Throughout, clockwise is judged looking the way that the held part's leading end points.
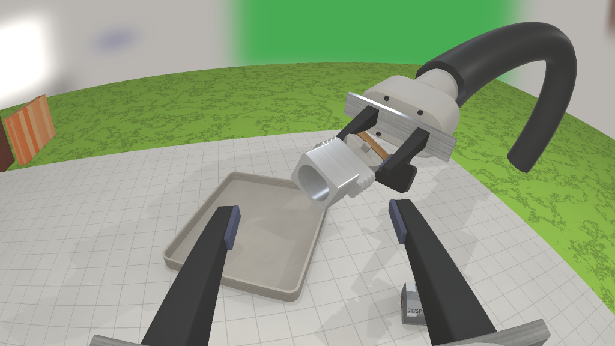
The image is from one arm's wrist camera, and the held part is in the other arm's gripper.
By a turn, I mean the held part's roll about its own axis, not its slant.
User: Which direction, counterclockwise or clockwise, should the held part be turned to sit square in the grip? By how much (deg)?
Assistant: 18 deg clockwise

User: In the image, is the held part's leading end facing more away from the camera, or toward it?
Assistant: toward

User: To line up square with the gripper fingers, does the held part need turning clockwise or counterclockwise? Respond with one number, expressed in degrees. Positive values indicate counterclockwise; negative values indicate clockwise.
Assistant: -18
